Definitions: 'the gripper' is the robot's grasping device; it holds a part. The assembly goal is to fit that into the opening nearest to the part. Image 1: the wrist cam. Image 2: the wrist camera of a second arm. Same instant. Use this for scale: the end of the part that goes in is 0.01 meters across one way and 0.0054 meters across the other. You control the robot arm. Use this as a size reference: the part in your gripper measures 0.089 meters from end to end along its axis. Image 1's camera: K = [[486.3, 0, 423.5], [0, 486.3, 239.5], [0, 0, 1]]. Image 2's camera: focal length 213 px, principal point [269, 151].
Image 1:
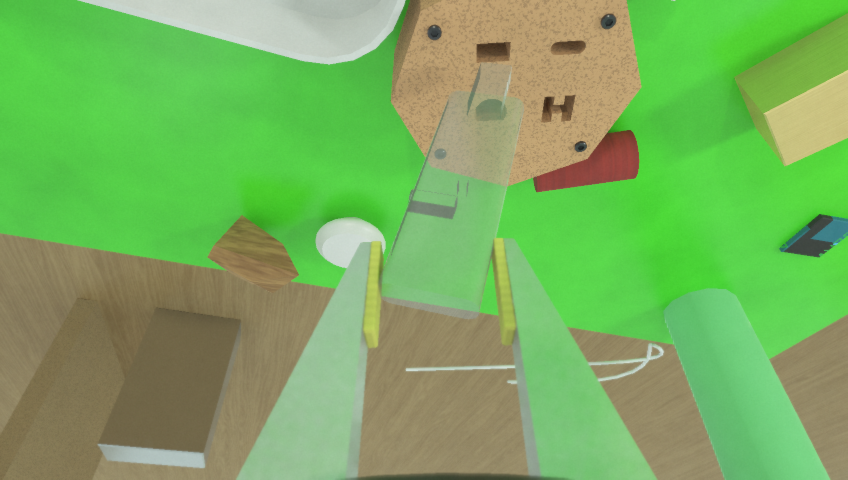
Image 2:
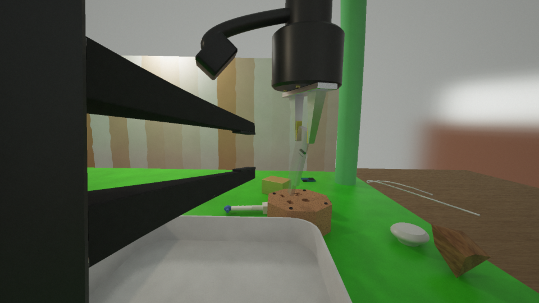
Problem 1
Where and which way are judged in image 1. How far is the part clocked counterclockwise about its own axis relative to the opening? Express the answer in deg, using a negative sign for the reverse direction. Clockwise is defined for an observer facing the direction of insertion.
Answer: -2
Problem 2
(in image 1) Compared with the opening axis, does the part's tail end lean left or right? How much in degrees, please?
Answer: 16° left
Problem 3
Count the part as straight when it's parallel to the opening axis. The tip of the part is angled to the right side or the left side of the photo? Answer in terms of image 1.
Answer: It is angled to the right side.
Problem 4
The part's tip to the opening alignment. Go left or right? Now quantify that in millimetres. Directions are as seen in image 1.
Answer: 0 mm
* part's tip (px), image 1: [496, 70]
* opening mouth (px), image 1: [493, 52]
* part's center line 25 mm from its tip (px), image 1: [481, 118]
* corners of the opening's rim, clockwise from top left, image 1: [476, 43], [510, 41], [509, 60], [476, 62]
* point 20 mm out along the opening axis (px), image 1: [499, 84]
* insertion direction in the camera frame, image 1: [0.00, -0.75, 0.66]
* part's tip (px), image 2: [290, 193]
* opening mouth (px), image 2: [290, 202]
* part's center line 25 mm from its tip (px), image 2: [294, 177]
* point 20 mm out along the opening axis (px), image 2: [290, 187]
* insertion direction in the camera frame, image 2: [-0.02, 0.99, 0.14]
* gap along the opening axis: 12 mm
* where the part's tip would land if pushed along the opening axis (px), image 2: [290, 202]
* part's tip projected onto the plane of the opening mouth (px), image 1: [492, 53]
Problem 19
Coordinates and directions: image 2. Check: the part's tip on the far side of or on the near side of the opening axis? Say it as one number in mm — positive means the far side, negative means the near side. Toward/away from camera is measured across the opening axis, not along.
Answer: 0
